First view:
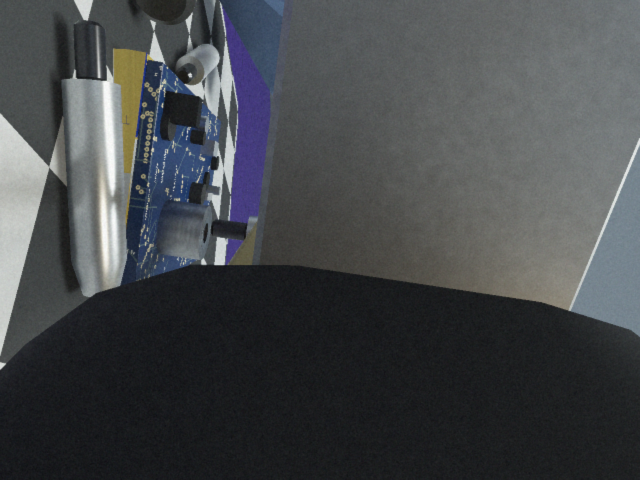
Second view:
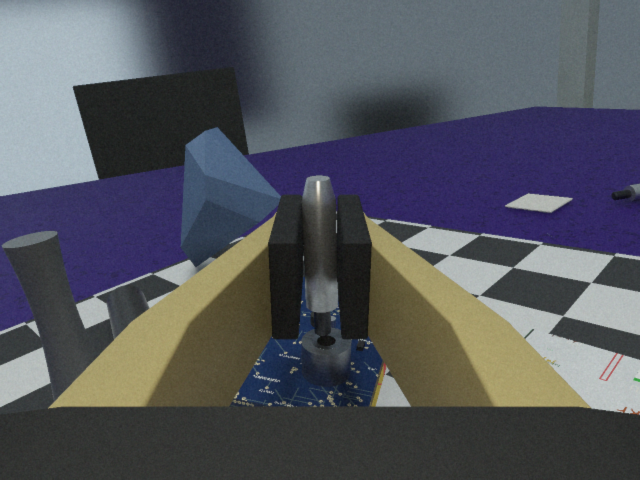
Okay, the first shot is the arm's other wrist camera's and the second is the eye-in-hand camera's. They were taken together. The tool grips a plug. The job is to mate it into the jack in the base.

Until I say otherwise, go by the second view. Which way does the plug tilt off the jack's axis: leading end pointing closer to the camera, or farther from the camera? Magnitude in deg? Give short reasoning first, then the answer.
Leading end at (322, 333)
50 mm back along its center line: (318, 187)
If it were straight, that would be at (323, 187)
The difference has a component of 0.1 px closer to the camera
At about 0.9 px/mm, that's 0.1 / 0.9 = 0.1 mm
Its tail end leans asin(0.1 / 50) = 0° that way
=> 0°
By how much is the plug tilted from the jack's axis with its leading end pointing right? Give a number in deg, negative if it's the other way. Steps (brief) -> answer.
Leading end at (322, 333)
50 mm back along its center line: (318, 187)
If it were straight, that would be at (323, 187)
The difference has a component of 5.0 px left
At about 3.41 px/mm, that's 5.0 / 3.41 = 1.5 mm
Its tail end leans asin(1.5 / 50) = 2° that way, so its leading end points right
=> +2
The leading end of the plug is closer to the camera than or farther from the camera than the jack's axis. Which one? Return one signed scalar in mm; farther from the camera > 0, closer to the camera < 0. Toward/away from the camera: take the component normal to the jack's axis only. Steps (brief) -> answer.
The second view: leading end at (322, 333), jack at (326, 340)
The first view: leading end at (212, 227), jack at (205, 233)
Let g be the gap along the axis, d the offset away from the second view's camera, and s the offset to the right in the second view
s ≈ -1.2 mm
In the second view it looks 2.4 mm out along the axis: 0.83 g + 0.56 d = 2.4
In the first view it looks 1.6 mm out along the axis: 0.98 g + 0.16 d + 0.07 s = 1.6
Solving: g = 1.3 mm, d = 2.3 mm
=> +2.3
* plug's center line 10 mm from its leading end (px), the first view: (244, 231)
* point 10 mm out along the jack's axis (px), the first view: (238, 238)
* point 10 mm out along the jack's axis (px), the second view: (326, 314)
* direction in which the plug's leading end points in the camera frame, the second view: [0.03, 0.93, 0.37]
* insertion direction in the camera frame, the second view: [0.00, 0.93, 0.37]
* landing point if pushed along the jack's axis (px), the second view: (322, 336)
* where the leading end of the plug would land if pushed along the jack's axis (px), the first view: (207, 226)
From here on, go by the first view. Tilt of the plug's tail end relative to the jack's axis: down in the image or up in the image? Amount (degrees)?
2° up
